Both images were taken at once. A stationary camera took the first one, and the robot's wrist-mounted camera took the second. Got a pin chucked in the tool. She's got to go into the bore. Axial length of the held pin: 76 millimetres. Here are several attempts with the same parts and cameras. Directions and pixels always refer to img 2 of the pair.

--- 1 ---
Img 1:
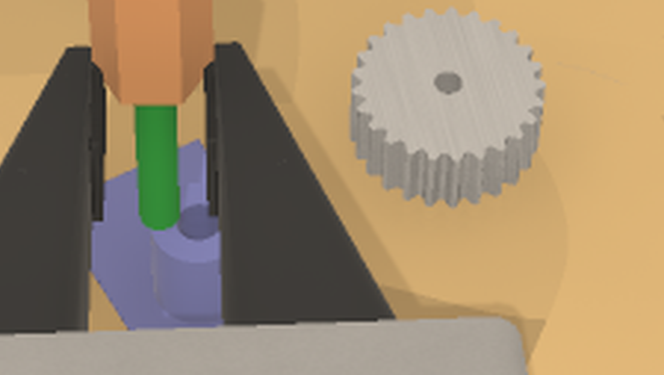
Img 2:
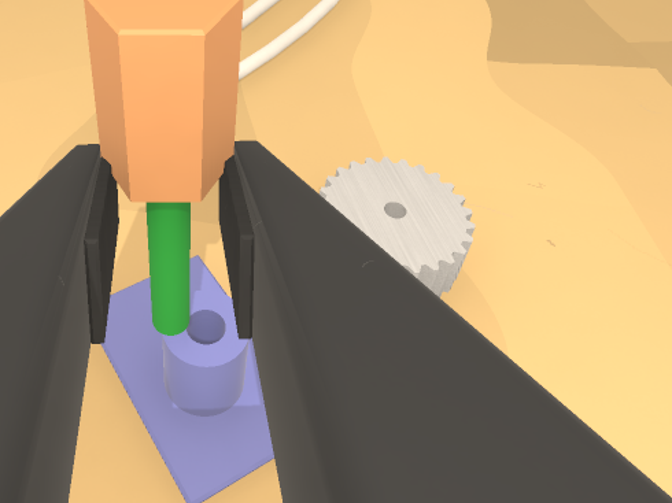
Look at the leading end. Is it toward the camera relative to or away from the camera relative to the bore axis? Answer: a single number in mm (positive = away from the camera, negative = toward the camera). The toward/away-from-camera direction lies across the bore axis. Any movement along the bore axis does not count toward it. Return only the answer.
-0.6

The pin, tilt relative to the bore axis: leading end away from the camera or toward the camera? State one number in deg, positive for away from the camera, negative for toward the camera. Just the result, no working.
0

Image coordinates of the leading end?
(170, 319)

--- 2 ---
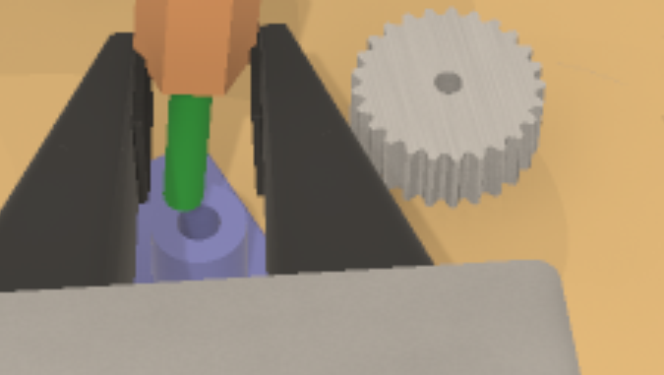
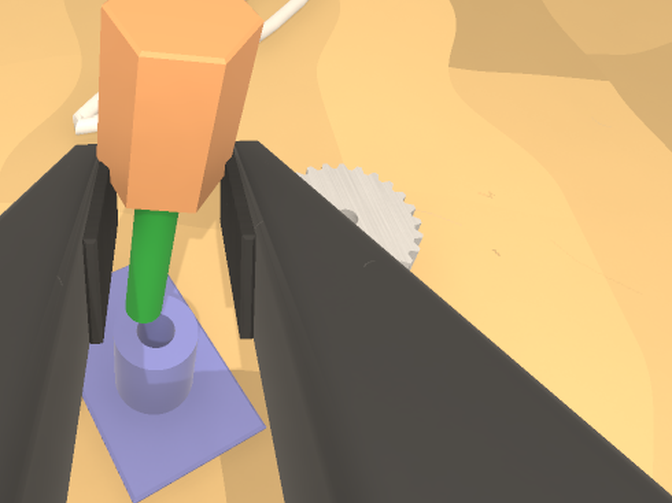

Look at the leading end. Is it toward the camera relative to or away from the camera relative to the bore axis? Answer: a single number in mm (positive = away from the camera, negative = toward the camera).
0.7

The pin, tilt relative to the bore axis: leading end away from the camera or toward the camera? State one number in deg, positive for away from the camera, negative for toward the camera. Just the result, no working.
3

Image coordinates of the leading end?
(143, 306)

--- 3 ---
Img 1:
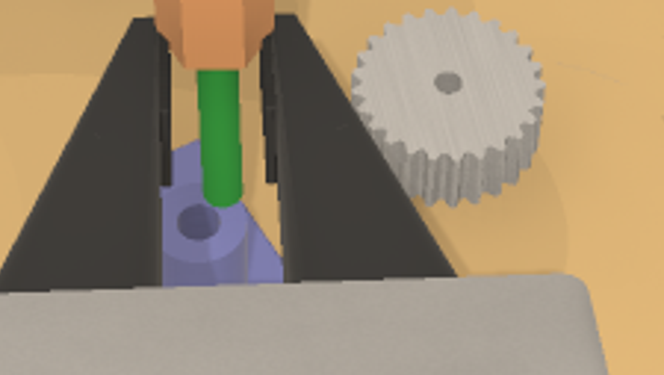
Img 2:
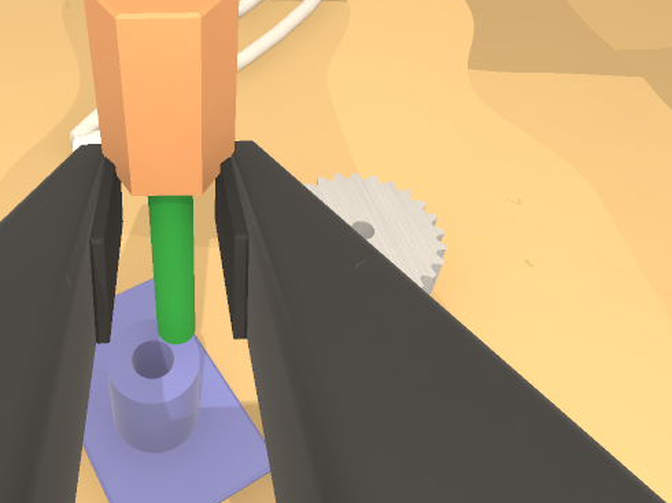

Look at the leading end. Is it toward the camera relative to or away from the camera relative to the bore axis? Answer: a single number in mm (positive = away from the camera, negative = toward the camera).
6.2

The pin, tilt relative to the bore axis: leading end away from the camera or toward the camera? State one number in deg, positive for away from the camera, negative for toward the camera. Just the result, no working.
-4

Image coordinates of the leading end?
(176, 328)

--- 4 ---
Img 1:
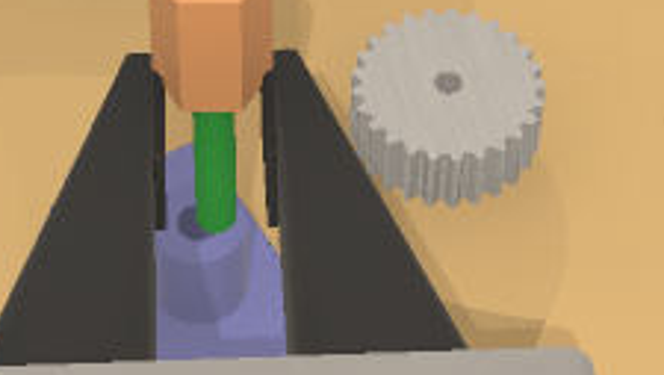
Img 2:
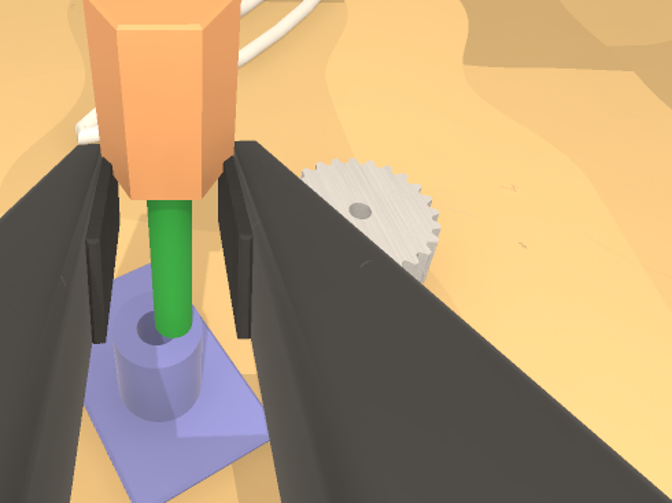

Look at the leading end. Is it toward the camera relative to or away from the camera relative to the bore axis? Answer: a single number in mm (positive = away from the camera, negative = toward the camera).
1.0

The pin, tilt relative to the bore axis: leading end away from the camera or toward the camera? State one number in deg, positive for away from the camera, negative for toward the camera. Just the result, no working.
1

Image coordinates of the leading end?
(173, 321)

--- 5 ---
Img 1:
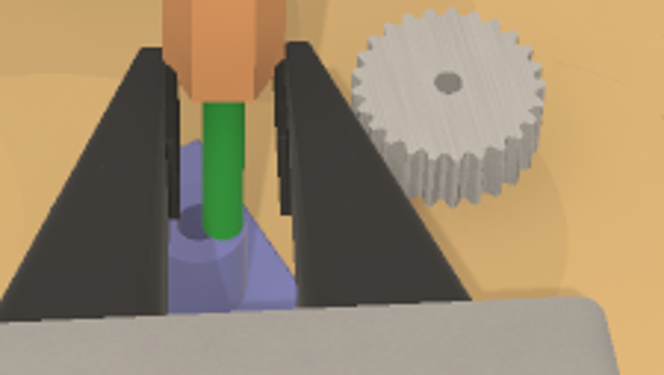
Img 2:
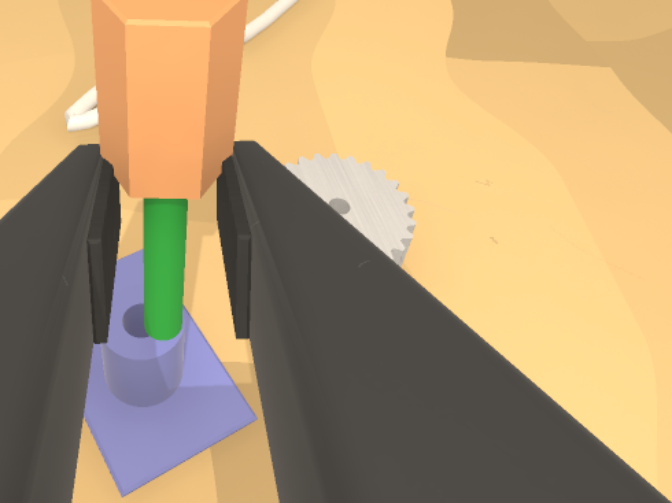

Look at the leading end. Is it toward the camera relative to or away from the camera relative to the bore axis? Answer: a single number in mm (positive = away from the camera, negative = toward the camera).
-4.6

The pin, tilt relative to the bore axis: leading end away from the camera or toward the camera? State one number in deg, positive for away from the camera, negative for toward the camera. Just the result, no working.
-3

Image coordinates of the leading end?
(163, 324)

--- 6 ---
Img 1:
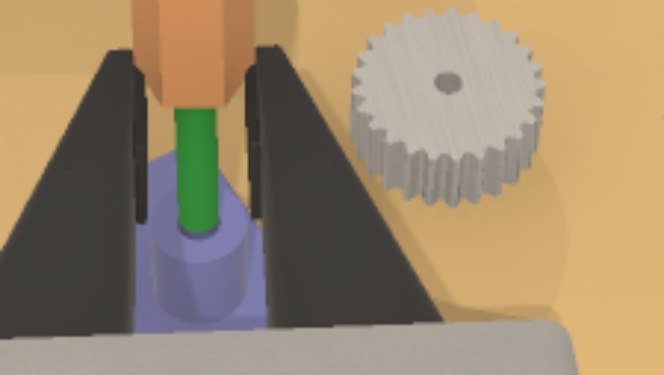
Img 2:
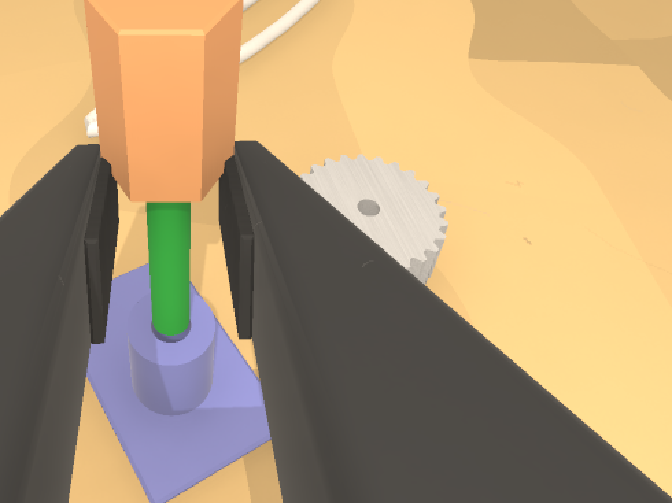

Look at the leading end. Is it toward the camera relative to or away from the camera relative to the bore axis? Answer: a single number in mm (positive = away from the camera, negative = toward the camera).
0.0

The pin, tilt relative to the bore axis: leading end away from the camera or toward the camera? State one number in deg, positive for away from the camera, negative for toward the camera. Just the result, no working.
0

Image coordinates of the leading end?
(170, 319)
